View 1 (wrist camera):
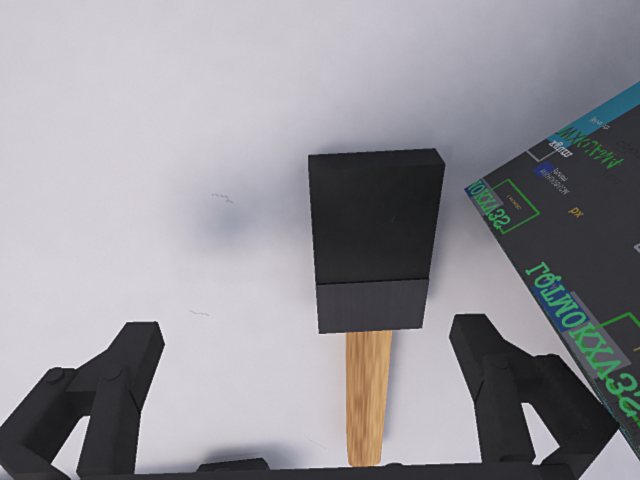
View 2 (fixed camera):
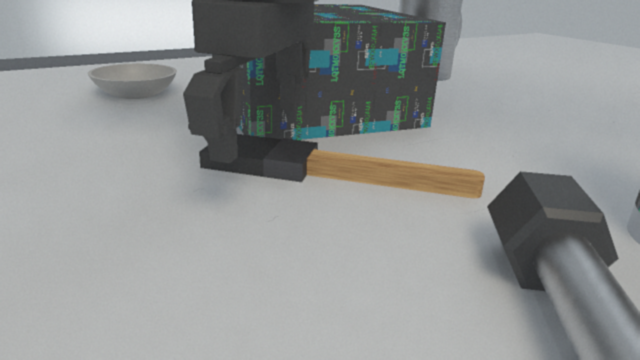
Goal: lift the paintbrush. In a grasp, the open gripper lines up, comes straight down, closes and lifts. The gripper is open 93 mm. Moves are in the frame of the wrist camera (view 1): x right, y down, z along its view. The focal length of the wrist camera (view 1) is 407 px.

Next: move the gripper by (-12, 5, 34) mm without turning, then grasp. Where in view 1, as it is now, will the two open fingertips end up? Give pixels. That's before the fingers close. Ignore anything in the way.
(166, 325) and (395, 320)

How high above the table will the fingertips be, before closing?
8 mm

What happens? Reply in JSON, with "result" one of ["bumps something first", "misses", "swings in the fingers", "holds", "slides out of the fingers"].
{"result": "bumps something first"}
